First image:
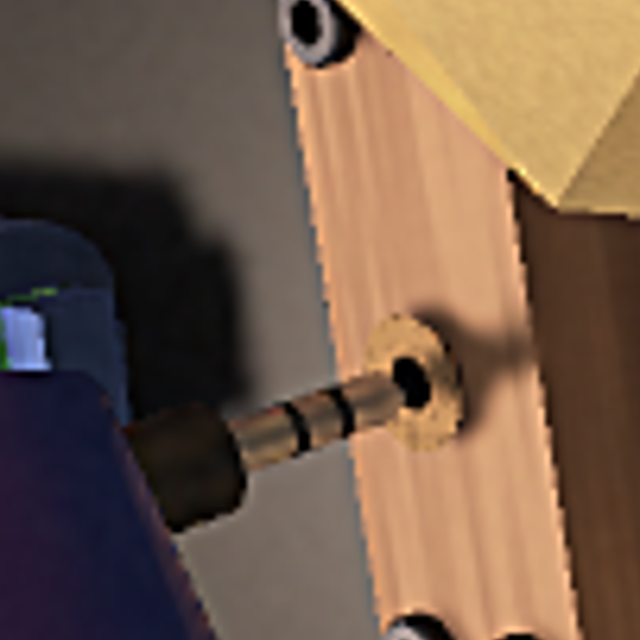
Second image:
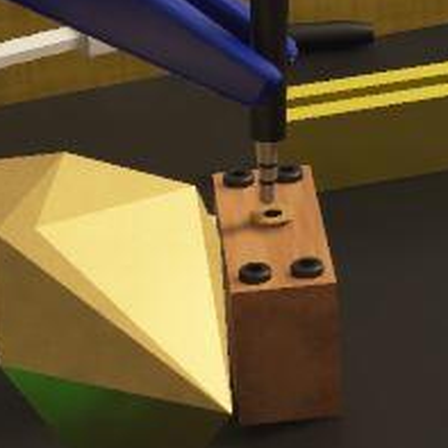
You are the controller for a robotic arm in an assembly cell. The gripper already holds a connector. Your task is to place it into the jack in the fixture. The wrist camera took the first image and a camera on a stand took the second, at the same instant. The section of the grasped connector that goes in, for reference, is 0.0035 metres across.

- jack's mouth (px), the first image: (411, 383)
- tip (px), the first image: (390, 393)
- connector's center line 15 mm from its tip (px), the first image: (198, 462)
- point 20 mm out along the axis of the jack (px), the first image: (165, 460)
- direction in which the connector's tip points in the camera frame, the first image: [0.87, -0.26, 0.42]
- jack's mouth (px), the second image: (272, 213)
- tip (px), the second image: (266, 202)
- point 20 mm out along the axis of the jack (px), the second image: (267, 122)
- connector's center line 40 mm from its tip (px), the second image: (269, 12)
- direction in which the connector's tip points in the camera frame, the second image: [-0.04, 0.96, 0.26]
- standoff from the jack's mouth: 2.6 mm
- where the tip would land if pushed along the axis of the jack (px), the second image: (267, 214)
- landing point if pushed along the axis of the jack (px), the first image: (421, 383)
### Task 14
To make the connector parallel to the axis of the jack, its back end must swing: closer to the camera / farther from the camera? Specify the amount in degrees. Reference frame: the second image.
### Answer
closer, 4°
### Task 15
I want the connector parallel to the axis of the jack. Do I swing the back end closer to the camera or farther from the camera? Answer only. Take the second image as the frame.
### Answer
closer
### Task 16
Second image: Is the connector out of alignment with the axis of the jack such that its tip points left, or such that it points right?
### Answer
left
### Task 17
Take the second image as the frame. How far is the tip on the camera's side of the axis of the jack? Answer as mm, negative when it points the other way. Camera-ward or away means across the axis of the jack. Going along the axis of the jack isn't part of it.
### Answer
0.2
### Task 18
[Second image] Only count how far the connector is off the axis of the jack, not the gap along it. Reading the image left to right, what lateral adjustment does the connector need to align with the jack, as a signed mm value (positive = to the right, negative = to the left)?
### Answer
+1.0 mm
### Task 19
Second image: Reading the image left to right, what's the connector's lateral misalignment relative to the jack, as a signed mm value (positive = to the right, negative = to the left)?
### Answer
-1.0 mm
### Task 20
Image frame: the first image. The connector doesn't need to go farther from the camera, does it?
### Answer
Yes, it does.
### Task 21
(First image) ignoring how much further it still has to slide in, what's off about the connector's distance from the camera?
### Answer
it's too close
